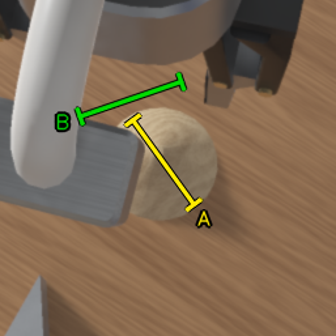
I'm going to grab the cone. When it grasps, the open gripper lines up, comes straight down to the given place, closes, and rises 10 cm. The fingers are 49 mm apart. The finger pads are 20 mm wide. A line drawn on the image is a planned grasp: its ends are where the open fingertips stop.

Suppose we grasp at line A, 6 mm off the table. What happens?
It slips out of the fingers as they lift.
